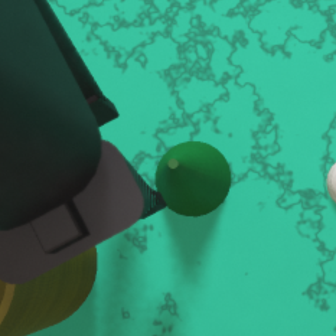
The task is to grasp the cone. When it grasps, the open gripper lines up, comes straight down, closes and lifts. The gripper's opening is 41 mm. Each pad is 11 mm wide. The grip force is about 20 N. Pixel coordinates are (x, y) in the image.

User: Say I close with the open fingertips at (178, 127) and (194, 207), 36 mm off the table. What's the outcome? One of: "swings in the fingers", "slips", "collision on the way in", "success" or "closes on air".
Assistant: success
